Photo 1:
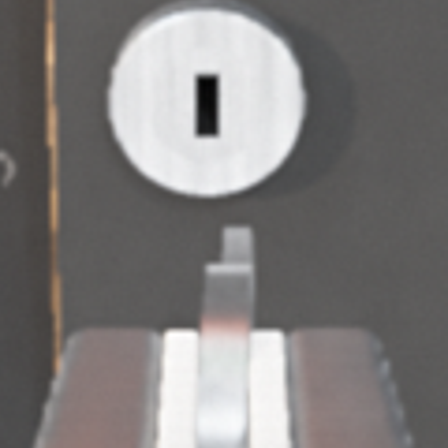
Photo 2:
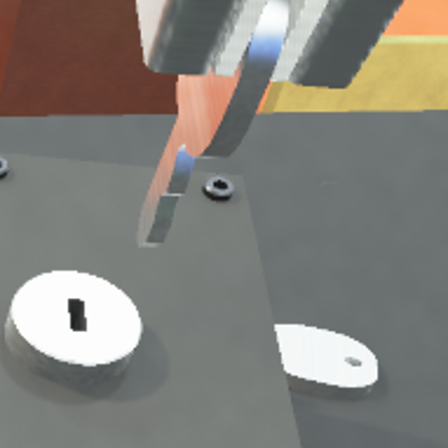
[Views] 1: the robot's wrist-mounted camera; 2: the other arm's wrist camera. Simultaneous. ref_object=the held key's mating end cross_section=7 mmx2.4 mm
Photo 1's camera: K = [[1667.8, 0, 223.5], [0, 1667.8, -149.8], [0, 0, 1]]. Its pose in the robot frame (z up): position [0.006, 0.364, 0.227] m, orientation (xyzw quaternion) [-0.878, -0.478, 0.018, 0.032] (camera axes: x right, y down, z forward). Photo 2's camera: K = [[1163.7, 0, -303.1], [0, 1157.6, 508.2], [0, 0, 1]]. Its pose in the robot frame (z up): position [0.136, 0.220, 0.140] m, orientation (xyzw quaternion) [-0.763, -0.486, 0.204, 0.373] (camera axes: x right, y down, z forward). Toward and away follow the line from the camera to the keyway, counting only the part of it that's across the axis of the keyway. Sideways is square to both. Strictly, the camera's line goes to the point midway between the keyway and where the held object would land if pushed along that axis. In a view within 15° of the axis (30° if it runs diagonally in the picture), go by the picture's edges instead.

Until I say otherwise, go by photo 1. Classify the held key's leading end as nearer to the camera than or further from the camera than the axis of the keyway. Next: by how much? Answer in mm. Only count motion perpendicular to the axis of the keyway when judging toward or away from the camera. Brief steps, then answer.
Photo 1: tip at [238, 247], keyway at [206, 105]
Photo 2: tip at [145, 241], keyway at [77, 315]
Let g be the gap along the axis, d the offset away from photo 1's camera, and s the offset to the right in photo 1
s ≈ 3.3 mm
In photo 1 it looks 13.3 mm out along the axis: 0.35 g + 0.94 d - 0.02 s = 13.3
In photo 2 it looks 13.0 mm out along the axis: 0.73 g - 0.65 d + 0.22 s = 13.0
Solving: g = 22.1 mm, d = 6.0 mm
Answer: 6.0 mm further

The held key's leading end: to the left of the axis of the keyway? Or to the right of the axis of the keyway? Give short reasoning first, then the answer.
Tip at [238, 247], keyway at [206, 105]
Gap along the axis ≈ 22.0 mm
Pushed straight in, it lands at [236, 158]
Its miss has a component of 30.2 px to the right
Scale that way ≈ 9.24 px/mm
Offset = 30.2 / 9.24 = 3.3 mm
Answer: right

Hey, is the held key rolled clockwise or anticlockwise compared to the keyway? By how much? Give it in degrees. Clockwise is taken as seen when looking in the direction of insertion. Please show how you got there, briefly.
Across its tip, its midline runs from [226, 247] to [251, 247]
Matched to the keyway, that would run from [226, 247] to [251, 247]
So it's rolled about 0°
Answer: 0°

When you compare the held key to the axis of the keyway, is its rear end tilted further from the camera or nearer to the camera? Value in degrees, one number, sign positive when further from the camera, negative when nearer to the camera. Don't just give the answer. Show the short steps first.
If it were straight, the held key would be seen about 25° from end-on
It's seen about 27° from end-on
Its rear end leans 27 - 25 = 2° further from the camera, so its tip points nearer to the camera
Answer: 2
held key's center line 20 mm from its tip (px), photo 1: [232, 357]
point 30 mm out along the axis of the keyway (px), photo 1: [203, 224]
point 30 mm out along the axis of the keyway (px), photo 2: [137, 168]
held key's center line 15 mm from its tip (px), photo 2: [179, 159]
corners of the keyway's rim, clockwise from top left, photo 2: [67, 298], [84, 299], [87, 332], [69, 330]
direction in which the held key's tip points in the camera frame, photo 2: [0.02, 0.55, 0.84]
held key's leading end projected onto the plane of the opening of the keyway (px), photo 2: [99, 344]

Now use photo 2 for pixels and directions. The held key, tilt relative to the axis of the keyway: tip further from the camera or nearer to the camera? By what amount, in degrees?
2° further

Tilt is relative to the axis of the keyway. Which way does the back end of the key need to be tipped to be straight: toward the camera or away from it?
The back end needs to be tipped away from the camera.
